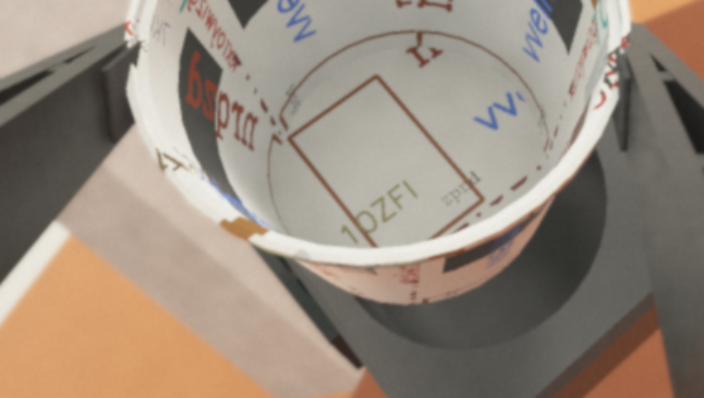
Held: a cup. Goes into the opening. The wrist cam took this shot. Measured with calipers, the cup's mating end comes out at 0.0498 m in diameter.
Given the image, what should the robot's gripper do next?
Swing the cup's back end 11.4 deg to the left and 3.2 deg toward the bottom of the picture, pivoting on its leading end. Move the cup 6 mm to the right and 3 mm toward the bottom of the picture. Then slide it straight in.

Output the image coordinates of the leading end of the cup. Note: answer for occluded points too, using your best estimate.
(412, 166)

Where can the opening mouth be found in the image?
(464, 205)

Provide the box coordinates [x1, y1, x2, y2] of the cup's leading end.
[273, 44, 550, 303]

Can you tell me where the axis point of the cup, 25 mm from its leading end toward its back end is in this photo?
(398, 109)

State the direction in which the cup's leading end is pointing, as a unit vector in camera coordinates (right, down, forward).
[0.02, 0.43, 0.90]

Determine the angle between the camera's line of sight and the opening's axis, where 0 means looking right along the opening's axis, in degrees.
21.2

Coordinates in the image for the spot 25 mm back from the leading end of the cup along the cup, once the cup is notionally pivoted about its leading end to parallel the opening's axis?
(367, 118)

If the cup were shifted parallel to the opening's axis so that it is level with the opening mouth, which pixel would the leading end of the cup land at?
(434, 191)
